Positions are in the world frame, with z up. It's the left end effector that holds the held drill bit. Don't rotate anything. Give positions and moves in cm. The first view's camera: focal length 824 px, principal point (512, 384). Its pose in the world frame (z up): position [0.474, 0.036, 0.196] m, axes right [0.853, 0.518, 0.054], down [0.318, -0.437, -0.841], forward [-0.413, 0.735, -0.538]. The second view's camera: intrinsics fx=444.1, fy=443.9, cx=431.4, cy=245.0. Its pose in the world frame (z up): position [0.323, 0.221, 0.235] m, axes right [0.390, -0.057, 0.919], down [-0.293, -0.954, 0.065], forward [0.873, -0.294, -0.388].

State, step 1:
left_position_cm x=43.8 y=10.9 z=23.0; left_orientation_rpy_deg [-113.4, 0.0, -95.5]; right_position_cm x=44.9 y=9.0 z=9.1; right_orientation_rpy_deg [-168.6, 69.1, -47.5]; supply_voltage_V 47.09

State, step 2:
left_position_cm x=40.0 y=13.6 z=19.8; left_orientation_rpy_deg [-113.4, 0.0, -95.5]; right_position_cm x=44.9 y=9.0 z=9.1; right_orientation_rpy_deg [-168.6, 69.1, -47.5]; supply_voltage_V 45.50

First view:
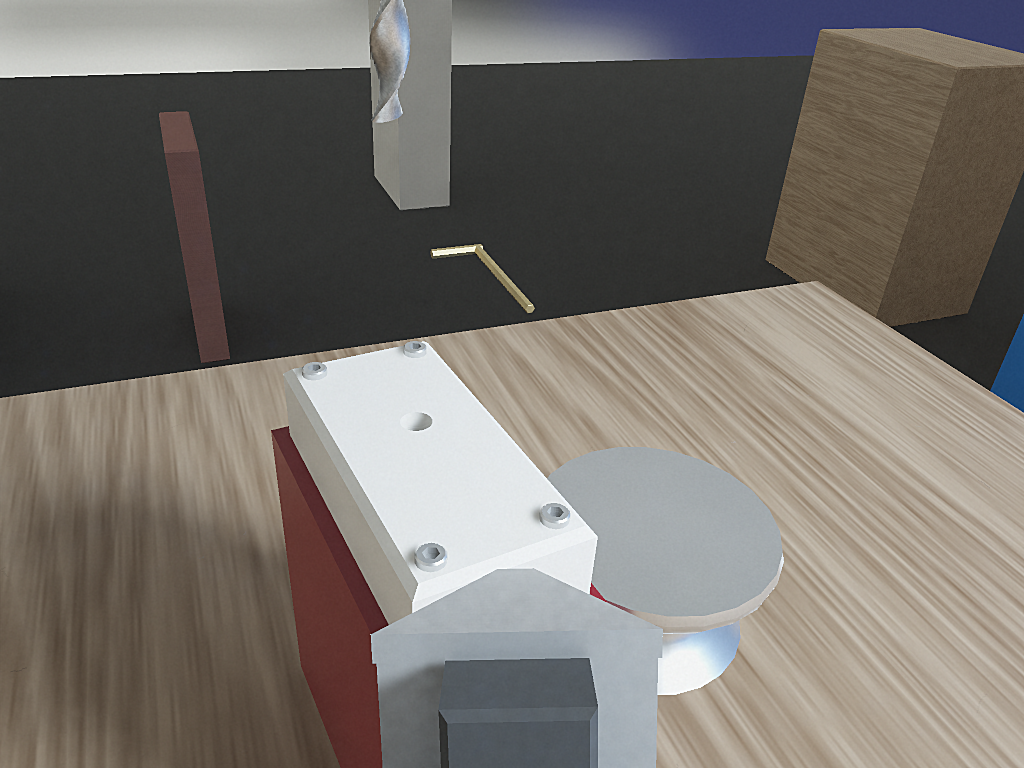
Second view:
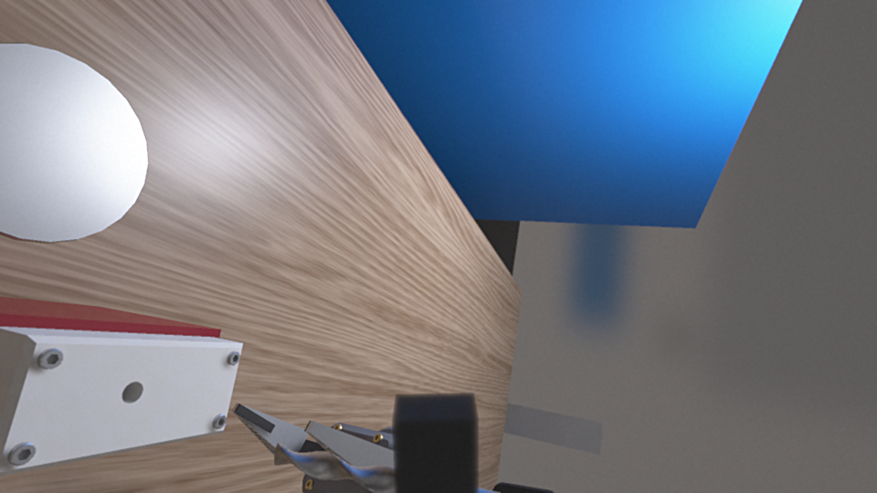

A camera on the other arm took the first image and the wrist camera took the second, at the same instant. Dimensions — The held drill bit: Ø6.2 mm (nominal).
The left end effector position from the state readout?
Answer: x=40.0 y=13.6 z=19.8
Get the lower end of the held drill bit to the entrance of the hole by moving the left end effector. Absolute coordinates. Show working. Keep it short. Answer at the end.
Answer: Now at x=40.0 y=13.6 z=19.8
Move by x=0.4 y=0.2 z=-5.9
x: 40.0 + 0.4 = 40.4
y: 13.6 + 0.2 = 13.8
z: 19.8 - 5.9 = 13.9
=> x=40.4 y=13.8 z=13.9
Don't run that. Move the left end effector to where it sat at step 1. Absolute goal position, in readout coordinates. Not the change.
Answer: x=43.8 y=10.9 z=23.0
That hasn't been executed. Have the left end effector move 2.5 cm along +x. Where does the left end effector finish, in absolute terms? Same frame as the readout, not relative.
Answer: x=42.5 y=13.6 z=19.8
